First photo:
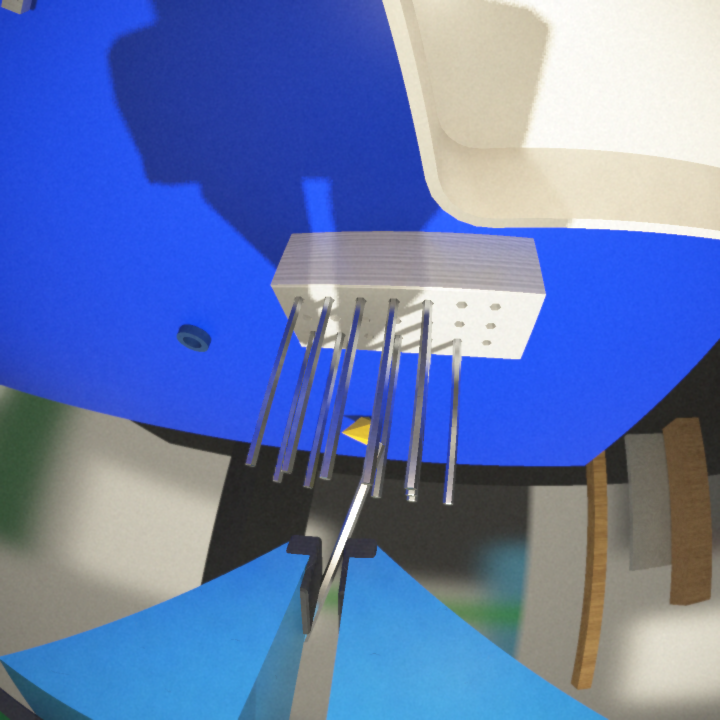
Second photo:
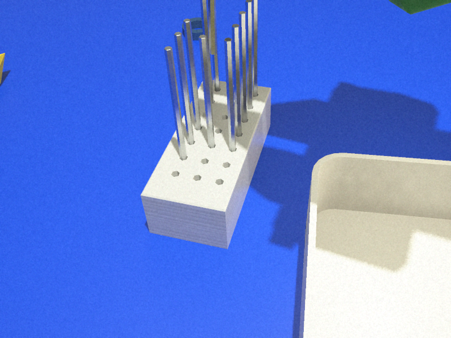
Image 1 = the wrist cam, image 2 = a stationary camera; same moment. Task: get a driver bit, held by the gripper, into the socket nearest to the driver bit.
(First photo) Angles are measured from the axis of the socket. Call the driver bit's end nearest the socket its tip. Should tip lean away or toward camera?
away
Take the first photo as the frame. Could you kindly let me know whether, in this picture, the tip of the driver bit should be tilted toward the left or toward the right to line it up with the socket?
The tip should be tilted toward the left.
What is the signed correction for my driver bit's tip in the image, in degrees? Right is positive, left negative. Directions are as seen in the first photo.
-11°
